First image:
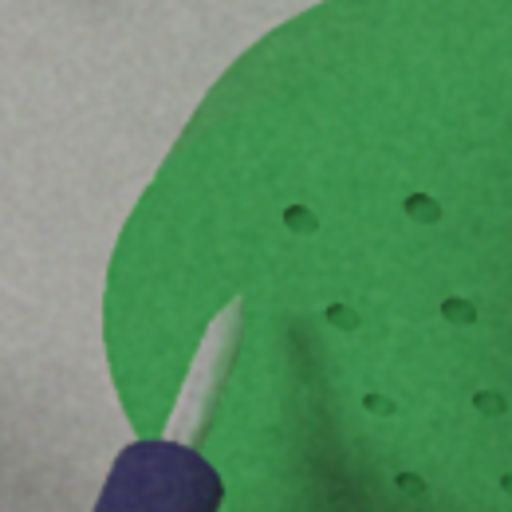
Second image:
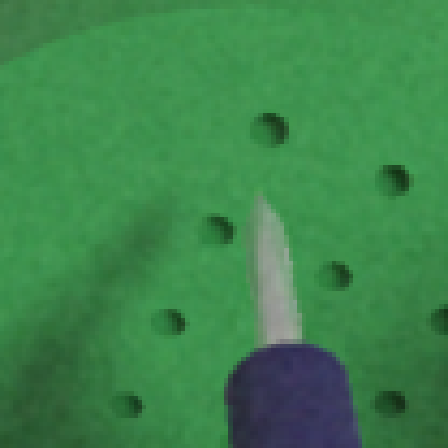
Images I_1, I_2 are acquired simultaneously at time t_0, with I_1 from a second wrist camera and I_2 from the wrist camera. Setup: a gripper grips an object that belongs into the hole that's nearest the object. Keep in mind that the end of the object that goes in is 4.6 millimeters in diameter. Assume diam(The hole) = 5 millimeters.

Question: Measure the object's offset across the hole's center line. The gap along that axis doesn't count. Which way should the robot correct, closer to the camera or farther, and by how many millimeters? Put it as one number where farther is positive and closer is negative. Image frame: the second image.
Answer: +3 mm

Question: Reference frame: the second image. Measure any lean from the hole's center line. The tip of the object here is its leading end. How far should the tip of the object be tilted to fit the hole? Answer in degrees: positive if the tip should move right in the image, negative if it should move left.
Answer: +8°
